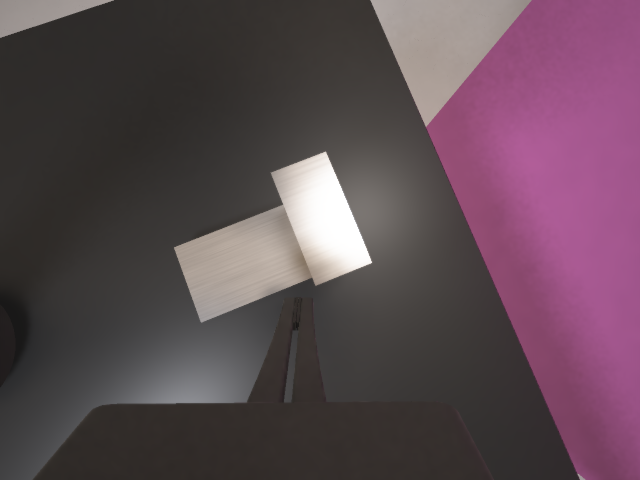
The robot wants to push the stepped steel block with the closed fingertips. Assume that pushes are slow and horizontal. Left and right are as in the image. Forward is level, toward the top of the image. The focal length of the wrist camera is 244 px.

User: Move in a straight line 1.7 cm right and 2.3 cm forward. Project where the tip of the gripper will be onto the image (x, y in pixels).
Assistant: [327, 260]

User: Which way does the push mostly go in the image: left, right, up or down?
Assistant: up

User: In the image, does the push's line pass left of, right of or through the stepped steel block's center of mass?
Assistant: Right of it

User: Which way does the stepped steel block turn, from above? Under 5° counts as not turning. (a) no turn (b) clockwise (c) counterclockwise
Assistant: c

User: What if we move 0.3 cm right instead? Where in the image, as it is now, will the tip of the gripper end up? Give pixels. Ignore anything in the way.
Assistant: [304, 300]

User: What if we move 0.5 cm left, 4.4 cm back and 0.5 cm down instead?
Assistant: [290, 375]

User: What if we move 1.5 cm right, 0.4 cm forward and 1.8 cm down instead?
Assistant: [323, 289]

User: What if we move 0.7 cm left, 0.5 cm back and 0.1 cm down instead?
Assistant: [286, 309]

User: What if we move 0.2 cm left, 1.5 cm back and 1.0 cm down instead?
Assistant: [297, 321]

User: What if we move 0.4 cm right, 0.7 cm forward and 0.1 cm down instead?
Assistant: [305, 288]

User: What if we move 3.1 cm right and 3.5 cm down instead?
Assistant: [345, 292]
